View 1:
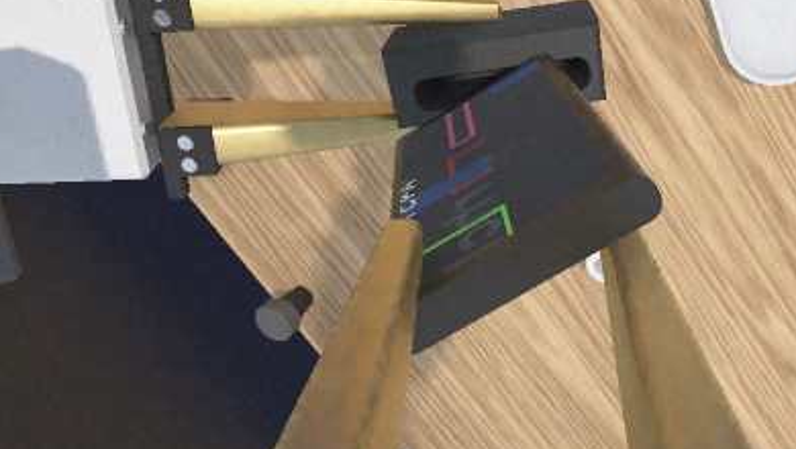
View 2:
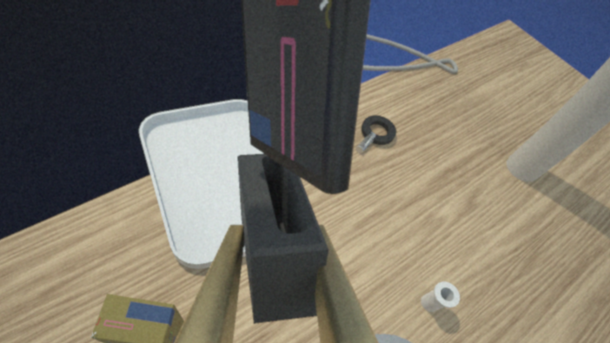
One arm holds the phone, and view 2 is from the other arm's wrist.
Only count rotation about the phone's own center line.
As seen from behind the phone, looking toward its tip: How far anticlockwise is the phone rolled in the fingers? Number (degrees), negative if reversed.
+29
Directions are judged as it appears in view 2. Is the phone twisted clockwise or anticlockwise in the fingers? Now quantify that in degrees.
anticlockwise, 29 degrees
